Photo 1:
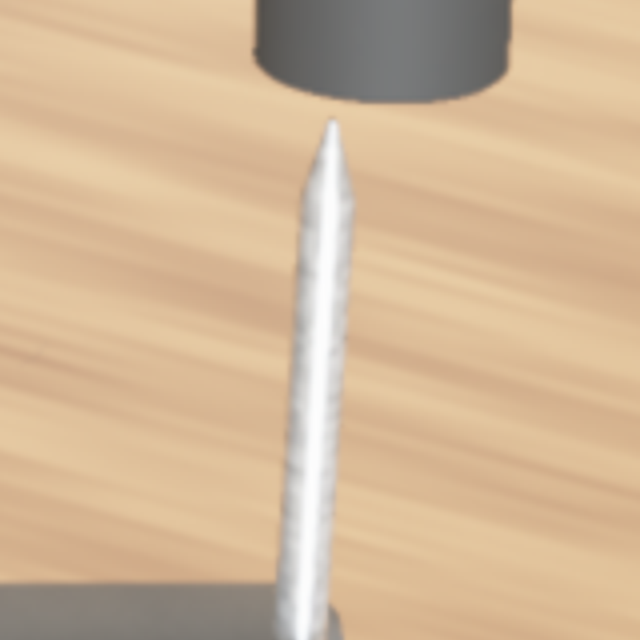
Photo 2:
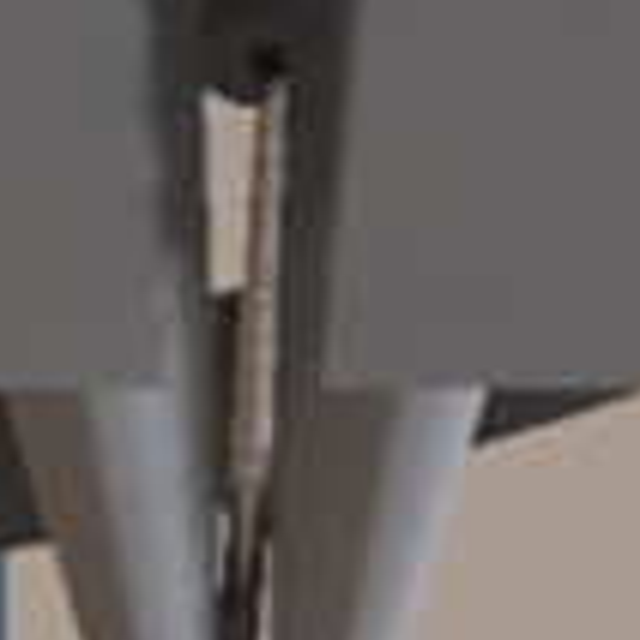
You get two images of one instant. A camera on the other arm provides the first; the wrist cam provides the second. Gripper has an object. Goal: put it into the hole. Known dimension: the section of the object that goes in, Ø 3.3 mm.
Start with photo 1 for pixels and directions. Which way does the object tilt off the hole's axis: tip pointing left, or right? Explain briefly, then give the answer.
Tip at x=332, y=119
30 mm back along its center line: x=303, y=571
If it were straight, that would be at x=316, y=586
The difference has a component of 14.3 px left
At about 16.91 px/mm, that's 14.3 / 16.91 = 0.8 mm
Its back end leans asin(0.8 / 30) = 2° that way, so its tip points right
So: right

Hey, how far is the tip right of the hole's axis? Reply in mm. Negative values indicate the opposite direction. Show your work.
Tip at x=332, y=119, hole at x=379, y=66
Gap along the axis ≈ 3.1 mm
Pushed straight in, it lands at x=334, y=68
Its miss has a component of 45.3 px left
Scale that way ≈ 17.85 px/mm
Offset = 45.3 / 17.85 = 2.5 mm
So: -2.5

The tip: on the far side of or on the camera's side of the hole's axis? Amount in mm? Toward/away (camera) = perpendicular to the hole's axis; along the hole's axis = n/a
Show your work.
Photo 1: tip at x=332, y=119, hole at x=379, y=66
Photo 2: tip at x=276, y=79, hole at x=272, y=65
Let g be the gap along the axis, d the offset away from photo 1's camera, and s the offset to the right in photo 1
s ≈ -2.5 mm
In photo 1 it looks 3.2 mm out along the axis: 0.95 g - 0.31 d = 3.2
In photo 2 it looks 0.3 mm across the axis (right is positive): -0.99 d + 0.16 s = 0.3
Solving: g = 3.1 mm, d = -0.7 mm
So: camera's side, 0.7 mm

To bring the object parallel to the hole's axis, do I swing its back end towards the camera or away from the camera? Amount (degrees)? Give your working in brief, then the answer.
Tip at x=332, y=119
30 mm back along its center line: x=303, y=571
If it were straight, that would be at x=316, y=586
The difference has a component of 12.9 px away from the camera
At about 7.55 px/mm, that's 12.9 / 7.55 = 1.7 mm
Its back end leans asin(1.7 / 30) = 3° that way, so its tip points towards the camera
So: towards, 3 degrees

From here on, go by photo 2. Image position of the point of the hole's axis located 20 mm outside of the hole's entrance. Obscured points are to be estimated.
x=273, y=273

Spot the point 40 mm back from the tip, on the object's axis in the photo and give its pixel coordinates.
x=247, y=517

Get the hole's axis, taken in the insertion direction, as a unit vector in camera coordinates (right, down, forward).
[0.00, -0.97, 0.25]

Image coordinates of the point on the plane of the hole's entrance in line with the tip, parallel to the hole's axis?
x=276, y=47
